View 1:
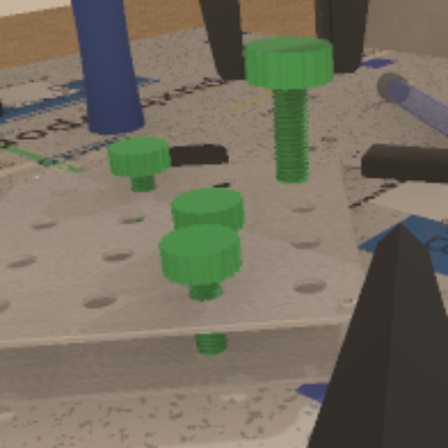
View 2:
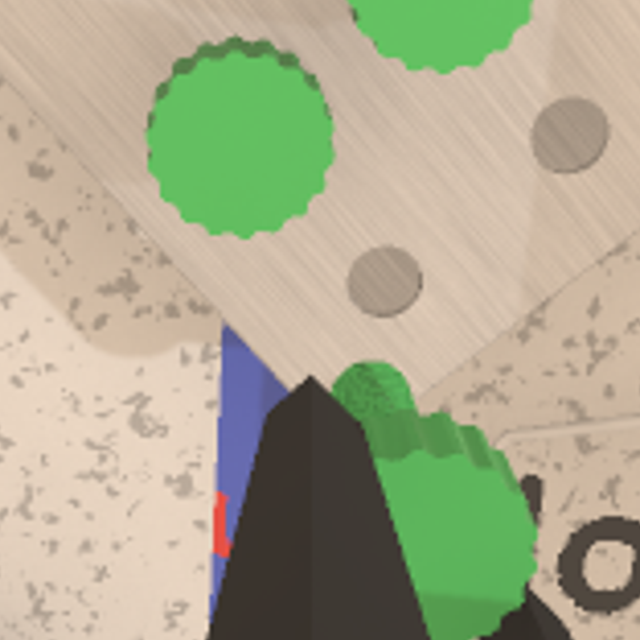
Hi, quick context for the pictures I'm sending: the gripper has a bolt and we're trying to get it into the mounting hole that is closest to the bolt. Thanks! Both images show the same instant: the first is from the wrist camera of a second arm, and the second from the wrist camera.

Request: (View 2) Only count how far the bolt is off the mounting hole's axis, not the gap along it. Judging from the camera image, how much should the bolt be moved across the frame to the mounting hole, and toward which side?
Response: 4.6 mm toward the right
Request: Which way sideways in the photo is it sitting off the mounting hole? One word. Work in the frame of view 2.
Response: left
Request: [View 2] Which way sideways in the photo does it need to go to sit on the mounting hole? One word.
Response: right
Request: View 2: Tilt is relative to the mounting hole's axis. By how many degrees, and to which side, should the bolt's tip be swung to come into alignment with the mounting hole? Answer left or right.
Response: 2 degrees, right
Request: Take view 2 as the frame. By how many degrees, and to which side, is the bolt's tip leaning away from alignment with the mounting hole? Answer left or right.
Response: 2 degrees, left
